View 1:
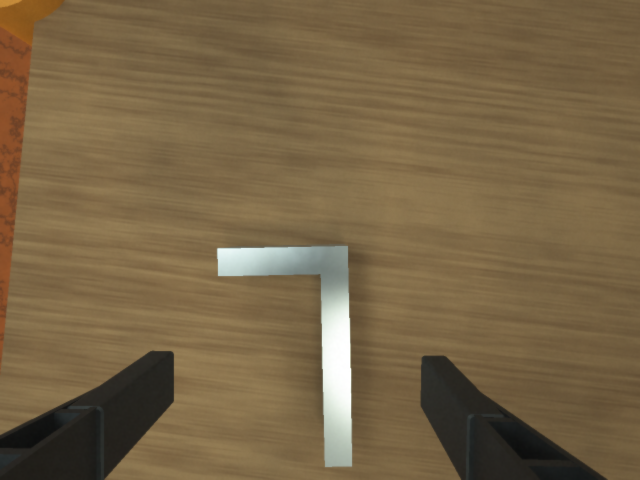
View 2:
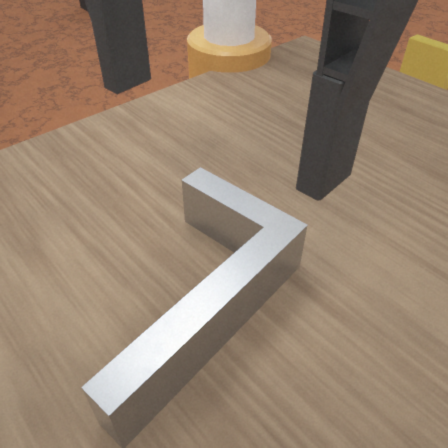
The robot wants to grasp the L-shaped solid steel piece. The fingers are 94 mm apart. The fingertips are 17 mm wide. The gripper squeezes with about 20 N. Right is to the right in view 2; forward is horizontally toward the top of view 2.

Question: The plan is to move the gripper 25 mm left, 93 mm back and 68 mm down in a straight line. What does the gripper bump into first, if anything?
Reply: Nothing
